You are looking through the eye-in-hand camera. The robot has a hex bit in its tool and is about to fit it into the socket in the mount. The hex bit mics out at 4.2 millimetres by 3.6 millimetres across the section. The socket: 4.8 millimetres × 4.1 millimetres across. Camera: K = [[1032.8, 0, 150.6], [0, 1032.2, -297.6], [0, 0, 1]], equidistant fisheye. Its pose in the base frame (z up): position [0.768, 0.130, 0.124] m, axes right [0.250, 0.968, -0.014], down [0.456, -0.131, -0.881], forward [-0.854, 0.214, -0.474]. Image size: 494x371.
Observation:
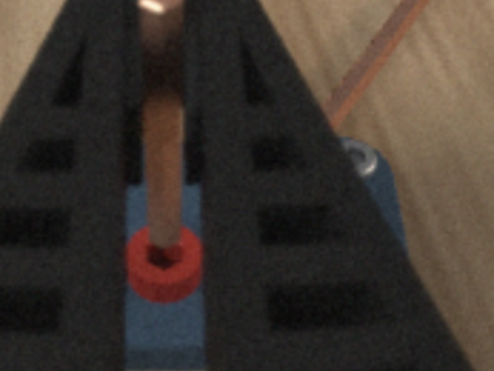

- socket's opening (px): [164, 252]
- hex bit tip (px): [164, 234]
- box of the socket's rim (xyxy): [147, 237, 181, 267]
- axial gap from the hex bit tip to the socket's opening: 9 mm
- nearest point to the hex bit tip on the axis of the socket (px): [163, 214]
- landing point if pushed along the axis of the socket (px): [164, 271]
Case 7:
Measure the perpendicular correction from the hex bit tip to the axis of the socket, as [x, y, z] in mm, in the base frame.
[-2.7, 0.7, 0.0]
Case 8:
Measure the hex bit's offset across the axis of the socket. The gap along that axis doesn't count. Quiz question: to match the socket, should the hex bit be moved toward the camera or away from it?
Away from it
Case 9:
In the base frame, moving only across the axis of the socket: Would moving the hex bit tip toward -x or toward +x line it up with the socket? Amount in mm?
-x, 3 mm
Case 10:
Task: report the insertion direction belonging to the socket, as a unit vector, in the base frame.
[0.00, 0.00, -1.00]
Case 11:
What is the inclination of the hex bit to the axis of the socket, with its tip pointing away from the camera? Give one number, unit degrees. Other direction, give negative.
1
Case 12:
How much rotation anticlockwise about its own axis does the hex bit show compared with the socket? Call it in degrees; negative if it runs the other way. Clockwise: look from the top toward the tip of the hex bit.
0
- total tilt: 1°
